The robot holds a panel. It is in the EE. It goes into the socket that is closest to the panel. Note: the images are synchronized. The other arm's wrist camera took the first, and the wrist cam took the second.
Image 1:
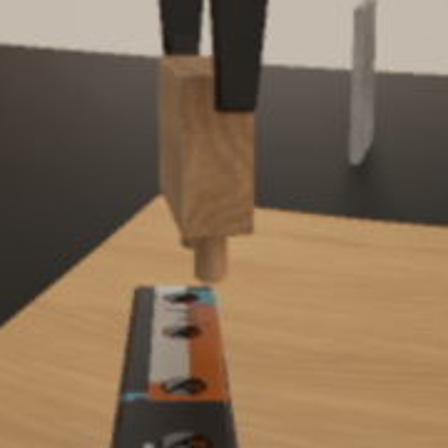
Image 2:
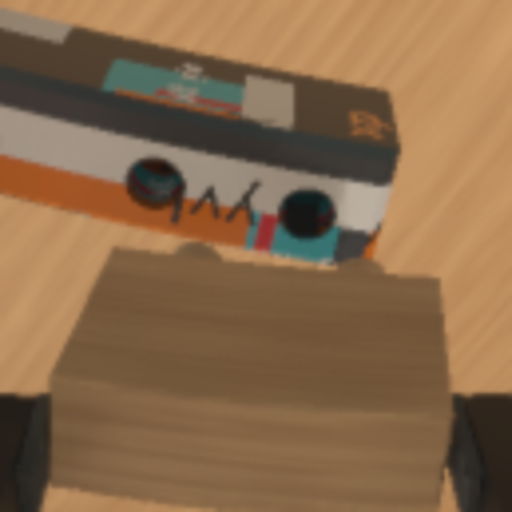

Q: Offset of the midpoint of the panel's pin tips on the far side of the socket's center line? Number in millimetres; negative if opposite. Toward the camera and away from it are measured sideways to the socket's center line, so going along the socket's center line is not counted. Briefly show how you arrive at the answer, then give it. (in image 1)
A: Image 1: leading end at [202, 260], socket at [181, 314]
Image 2: leading end at [278, 272], socket at [230, 199]
Let g be the gap along the axis, d the offset away from image 1's camera, and s the offset to the right in image 1
s ≈ 5.2 mm
In image 1 it looks 14.3 mm out along the axis: 0.93 g + 0.36 d = 14.3
In image 2 it looks 8.6 mm across the axis (right is positive): 0.99 d - 0.1 s = 8.6
Solving: g = 11.8 mm, d = 9.2 mm
So: 9.2

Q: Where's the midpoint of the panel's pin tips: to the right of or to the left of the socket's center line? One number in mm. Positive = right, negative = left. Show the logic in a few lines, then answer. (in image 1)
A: Leading end at [202, 260], socket at [181, 314]
Gap along the axis ≈ 11.9 mm
Pushed straight in, it lands at [202, 302]
Its miss has a component of 20.1 px right
Scale that way ≈ 3.84 px/mm
Offset = 20.1 / 3.84 = 5.2 mm
So: 5.2

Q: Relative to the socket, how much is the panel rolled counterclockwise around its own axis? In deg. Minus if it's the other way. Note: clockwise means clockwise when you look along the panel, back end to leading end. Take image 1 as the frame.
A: 8

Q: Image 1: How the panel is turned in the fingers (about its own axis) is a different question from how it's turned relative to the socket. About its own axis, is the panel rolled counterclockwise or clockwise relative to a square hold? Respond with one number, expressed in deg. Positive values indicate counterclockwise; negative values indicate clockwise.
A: -4

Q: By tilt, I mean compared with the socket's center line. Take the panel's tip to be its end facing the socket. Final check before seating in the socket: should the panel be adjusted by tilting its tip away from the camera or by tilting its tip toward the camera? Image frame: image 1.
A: It should be adjusted by tilting its tip 3° toward the camera.

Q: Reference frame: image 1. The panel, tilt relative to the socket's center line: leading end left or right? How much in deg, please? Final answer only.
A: right, 1°

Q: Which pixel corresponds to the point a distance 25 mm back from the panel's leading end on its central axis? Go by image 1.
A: [201, 170]

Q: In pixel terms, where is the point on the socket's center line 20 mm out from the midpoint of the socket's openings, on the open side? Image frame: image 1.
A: [182, 240]

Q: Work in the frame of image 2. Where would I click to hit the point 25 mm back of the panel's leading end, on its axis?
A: [264, 350]

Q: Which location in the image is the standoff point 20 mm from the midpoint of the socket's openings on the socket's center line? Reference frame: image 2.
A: [223, 254]

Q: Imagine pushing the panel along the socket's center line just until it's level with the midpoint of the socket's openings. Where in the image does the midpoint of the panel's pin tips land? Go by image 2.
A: [279, 239]
